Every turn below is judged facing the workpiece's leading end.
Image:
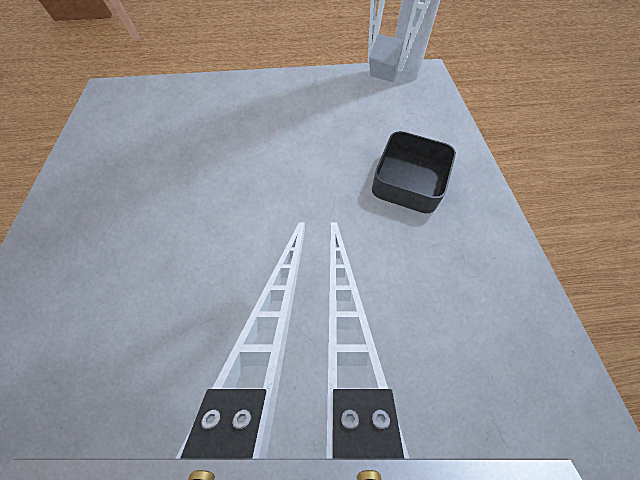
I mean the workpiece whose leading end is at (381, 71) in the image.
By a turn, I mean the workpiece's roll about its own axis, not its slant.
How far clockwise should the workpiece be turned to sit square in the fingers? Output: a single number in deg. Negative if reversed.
0
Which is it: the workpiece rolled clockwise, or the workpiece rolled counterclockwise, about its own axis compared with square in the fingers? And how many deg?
0°
